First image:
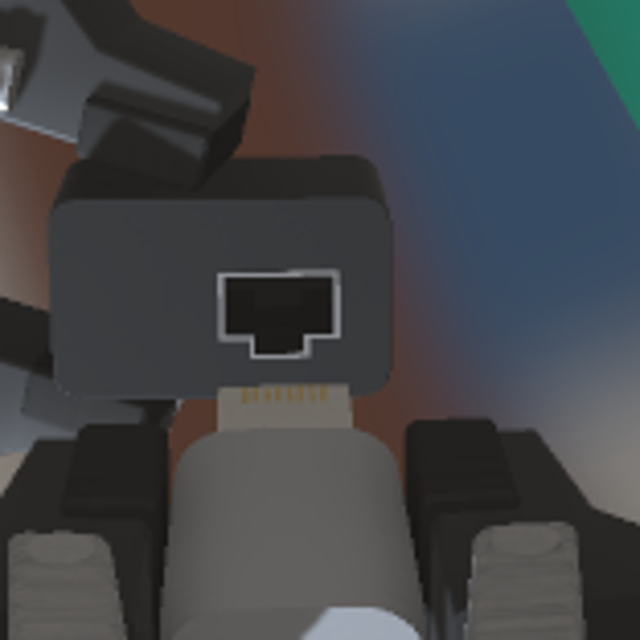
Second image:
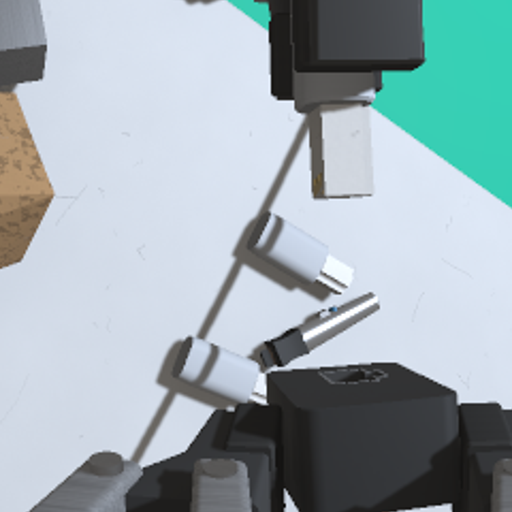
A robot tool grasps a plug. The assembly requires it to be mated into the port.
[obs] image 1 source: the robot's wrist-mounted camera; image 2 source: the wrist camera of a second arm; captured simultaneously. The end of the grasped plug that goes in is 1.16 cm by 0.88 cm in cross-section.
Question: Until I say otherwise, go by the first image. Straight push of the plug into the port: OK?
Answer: Yes. It's lined up and straight, so guide it straight in.
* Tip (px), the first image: (283,417)
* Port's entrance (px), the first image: (279,306)
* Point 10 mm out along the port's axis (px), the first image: (280,339)
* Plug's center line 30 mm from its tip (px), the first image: (290,573)
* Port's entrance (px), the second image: (348,376)
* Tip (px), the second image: (338,197)
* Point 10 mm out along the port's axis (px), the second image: (344,317)
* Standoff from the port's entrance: 29.9 mm
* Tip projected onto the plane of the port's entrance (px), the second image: (348,376)
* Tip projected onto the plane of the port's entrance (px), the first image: (279,306)

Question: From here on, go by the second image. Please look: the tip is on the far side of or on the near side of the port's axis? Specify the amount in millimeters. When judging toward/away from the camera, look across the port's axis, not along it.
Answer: 0.0 mm
